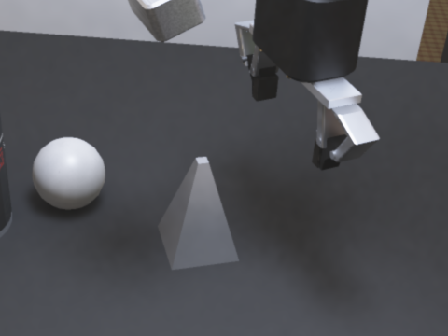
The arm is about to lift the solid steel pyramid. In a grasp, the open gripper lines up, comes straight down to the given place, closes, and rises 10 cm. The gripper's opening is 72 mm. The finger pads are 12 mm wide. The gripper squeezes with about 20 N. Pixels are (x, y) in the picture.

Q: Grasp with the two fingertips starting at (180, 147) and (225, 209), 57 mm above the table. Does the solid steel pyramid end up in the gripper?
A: Yes.
